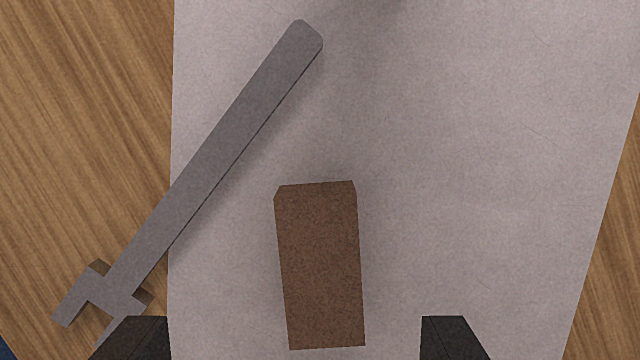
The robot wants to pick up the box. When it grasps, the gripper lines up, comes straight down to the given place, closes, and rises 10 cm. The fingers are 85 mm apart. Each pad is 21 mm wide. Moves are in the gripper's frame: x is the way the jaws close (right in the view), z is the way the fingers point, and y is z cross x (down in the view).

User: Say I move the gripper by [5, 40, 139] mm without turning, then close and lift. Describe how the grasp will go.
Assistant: It's held firmly, and lifts cleanly.
